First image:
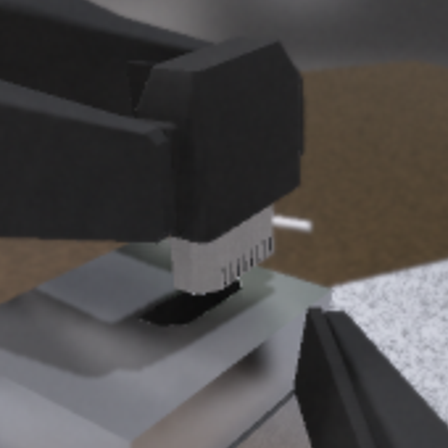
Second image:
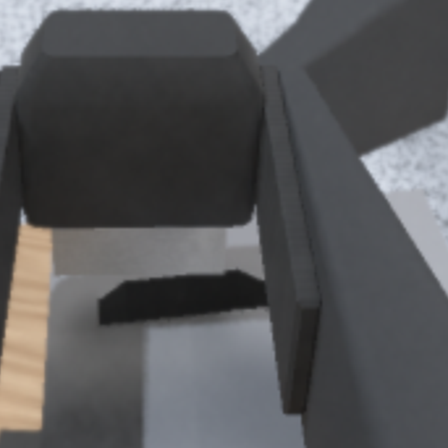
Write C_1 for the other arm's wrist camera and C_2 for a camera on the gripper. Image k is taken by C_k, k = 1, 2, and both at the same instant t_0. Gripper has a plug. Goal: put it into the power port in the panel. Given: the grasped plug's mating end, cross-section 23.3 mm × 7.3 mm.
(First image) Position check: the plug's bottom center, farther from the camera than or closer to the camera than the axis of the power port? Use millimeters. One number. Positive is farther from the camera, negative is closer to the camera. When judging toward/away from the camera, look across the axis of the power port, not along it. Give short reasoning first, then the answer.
The first image: bottom at [231, 267], power port at [198, 299]
The second image: bottom at [139, 255], power port at [183, 295]
Let g be the gap along the axis, d the offset away from the first image's camera, and s the offset to the right in the first image
s ≈ 5.7 mm
In the first image it looks 6.0 mm out along the axis: 0.89 g + 0.46 d - 0.01 s = 6.0
In the second image it looks -5.6 mm across the axis (right is positive): -0.84 d - 0.55 s = -5.6
Solving: g = 5.3 mm, d = 2.9 mm
Answer: +2.9
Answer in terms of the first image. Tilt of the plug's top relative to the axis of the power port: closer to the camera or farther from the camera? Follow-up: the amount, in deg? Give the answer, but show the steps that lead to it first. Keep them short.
Bottom at [231, 267]
30 mm back along its center line: [221, 103]
If it were straight, that would be at [240, 101]
The difference has a component of 1.6 px closer to the camera
At about 1.38 px/mm, that's 1.6 / 1.38 = 1.2 mm
Its top leans asin(1.2 / 30) = 2° that way, so its bottom points farther from the camera
Answer: 2 degrees closer
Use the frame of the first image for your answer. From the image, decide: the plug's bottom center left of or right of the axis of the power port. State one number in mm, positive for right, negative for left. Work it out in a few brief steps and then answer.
Bottom at [231, 267], power port at [198, 299]
Gap along the axis ≈ 5.2 mm
Pushed straight in, it lands at [230, 293]
Its miss has a component of 31.7 px right
Scale that way ≈ 5.6 px/mm
Offset = 31.7 / 5.6 = 5.7 mm
Answer: +5.7
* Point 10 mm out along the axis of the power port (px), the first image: [199, 248]
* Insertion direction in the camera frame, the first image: [0.00, 0.92, 0.39]
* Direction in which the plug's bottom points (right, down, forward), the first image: [0.11, 0.91, 0.41]
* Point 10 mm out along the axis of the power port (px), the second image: [178, 241]
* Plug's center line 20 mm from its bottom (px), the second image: [139, 147]
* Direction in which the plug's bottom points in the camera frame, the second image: [-0.03, 0.85, 0.52]
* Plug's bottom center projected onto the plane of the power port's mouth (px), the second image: [142, 283]
